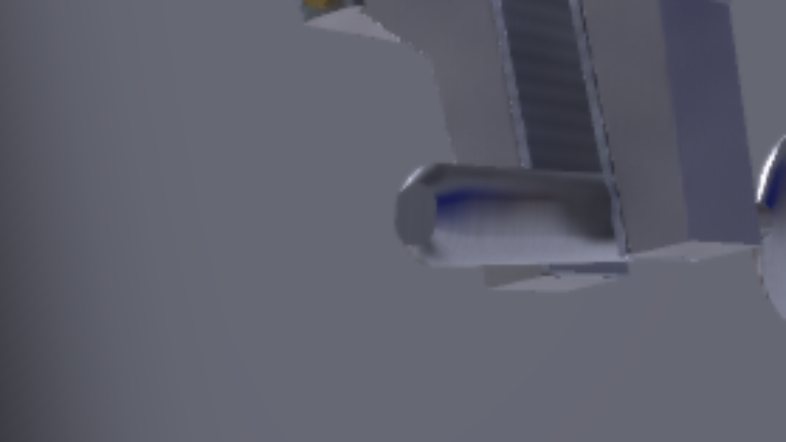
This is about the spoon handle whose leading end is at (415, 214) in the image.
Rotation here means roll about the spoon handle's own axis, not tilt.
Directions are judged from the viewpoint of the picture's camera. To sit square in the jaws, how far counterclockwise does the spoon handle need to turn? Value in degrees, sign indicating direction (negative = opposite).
17

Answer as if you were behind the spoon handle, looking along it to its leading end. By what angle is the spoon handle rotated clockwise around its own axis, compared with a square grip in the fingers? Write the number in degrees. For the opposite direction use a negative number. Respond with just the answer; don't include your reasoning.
-17

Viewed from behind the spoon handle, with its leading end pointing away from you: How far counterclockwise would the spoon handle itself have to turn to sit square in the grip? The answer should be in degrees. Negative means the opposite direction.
-17

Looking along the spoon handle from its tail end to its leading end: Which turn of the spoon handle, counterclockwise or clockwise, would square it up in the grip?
Clockwise
